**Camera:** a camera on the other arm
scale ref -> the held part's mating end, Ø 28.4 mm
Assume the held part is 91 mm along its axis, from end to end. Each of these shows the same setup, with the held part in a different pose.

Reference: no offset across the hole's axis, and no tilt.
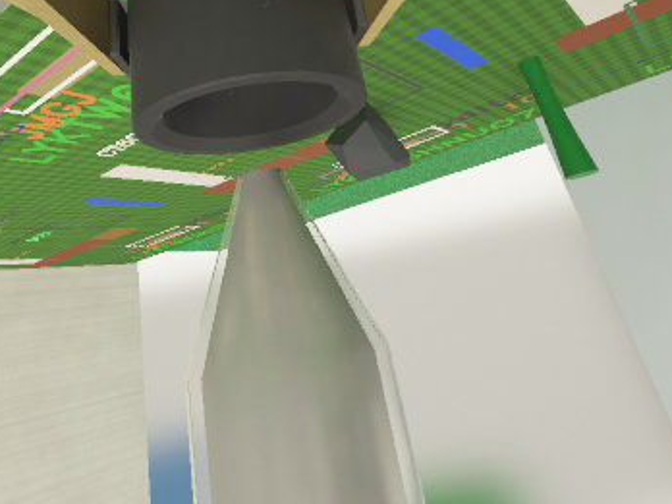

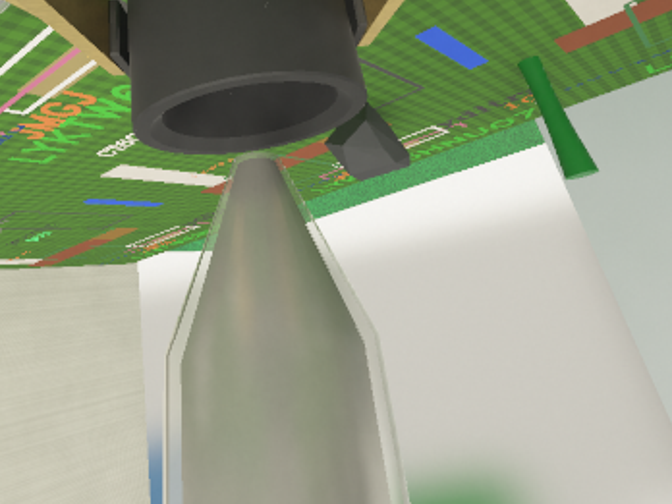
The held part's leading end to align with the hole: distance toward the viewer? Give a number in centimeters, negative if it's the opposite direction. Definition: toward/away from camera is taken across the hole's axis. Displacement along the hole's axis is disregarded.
-0.23
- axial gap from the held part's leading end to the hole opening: 0.69 cm
